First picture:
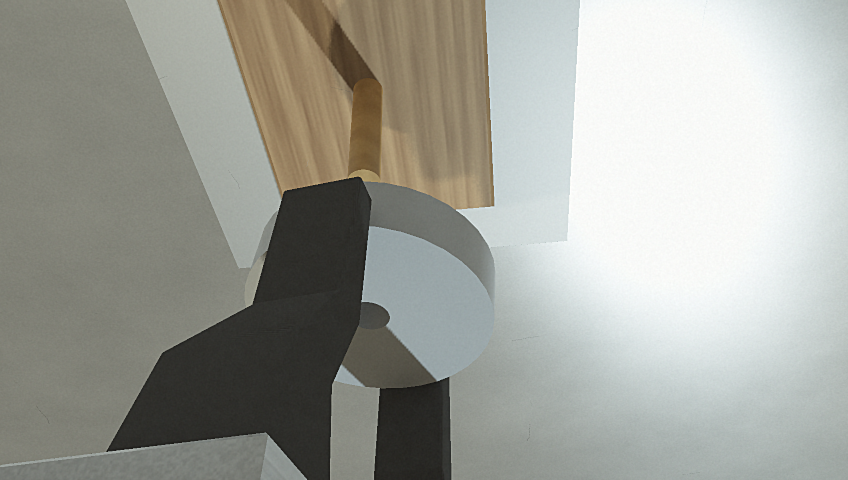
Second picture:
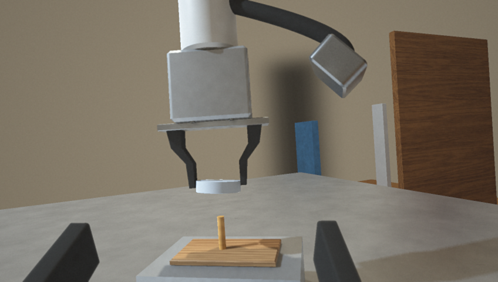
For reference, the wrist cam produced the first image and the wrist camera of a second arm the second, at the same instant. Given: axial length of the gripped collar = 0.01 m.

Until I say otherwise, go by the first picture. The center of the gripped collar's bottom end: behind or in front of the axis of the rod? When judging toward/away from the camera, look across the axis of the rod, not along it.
In front
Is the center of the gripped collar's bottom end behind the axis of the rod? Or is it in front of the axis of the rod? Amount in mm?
1.3 mm in front
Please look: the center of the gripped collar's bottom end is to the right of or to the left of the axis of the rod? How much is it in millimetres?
3.0 mm right
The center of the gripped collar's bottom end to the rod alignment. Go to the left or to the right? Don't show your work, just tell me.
Left
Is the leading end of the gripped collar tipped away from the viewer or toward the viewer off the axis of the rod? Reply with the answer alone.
Away
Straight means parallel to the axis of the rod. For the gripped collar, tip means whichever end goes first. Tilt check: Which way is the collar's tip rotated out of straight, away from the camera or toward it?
The tip is rotated 2° away from the camera.
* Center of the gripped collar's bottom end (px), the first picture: [376, 270]
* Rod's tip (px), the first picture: [363, 182]
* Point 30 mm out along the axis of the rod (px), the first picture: [358, 303]
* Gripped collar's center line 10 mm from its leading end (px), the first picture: [368, 315]
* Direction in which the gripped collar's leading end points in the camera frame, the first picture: [0.09, -0.70, 0.71]
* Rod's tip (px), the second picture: [220, 216]
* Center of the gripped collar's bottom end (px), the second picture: [218, 191]
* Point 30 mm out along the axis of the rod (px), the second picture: [218, 184]
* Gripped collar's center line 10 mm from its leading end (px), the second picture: [218, 180]
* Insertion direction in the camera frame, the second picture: [0.07, 1.00, 0.01]
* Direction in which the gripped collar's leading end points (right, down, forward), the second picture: [0.00, 1.00, -0.08]
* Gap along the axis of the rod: 23.7 mm
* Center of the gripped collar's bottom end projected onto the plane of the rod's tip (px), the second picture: [220, 217]
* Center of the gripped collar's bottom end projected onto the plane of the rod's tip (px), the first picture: [379, 177]
